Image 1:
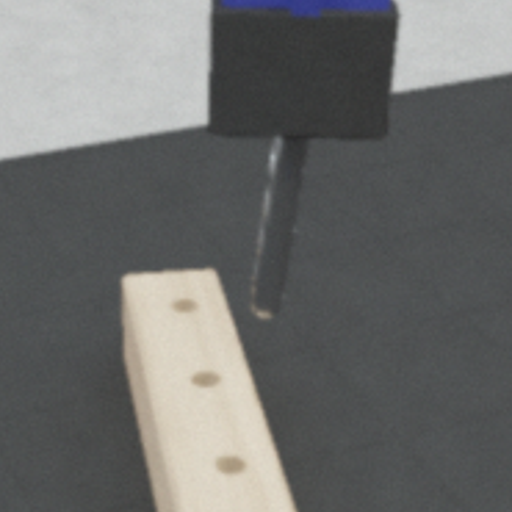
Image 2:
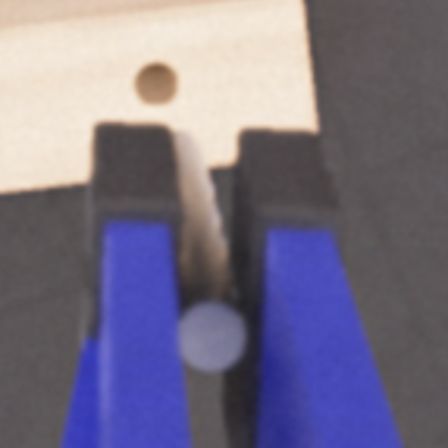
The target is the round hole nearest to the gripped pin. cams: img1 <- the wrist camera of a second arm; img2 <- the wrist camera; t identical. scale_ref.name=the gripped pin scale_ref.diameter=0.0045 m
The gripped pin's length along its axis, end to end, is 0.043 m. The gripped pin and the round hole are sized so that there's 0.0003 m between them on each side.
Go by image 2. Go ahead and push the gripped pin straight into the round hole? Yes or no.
No. Tilt the gripped pin's rear end 5° away from the viewer, pivoting on its leading end. Shift the gripped pin 1 mm to the left and 4 mm away from the viewer. Then guide it straight in.
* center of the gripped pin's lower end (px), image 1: (264, 314)
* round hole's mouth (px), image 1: (230, 464)
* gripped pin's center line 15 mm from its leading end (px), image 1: (279, 217)
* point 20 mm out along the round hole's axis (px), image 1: (234, 353)
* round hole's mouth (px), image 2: (156, 85)
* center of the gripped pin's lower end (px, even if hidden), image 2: (176, 146)
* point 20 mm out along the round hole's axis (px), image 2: (163, 159)
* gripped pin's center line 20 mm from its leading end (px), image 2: (189, 220)
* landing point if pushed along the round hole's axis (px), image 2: (164, 48)
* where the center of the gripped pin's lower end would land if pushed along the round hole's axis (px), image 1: (256, 467)
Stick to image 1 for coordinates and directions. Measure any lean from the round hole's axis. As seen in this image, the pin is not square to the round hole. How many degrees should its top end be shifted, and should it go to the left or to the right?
5 degrees, to the left
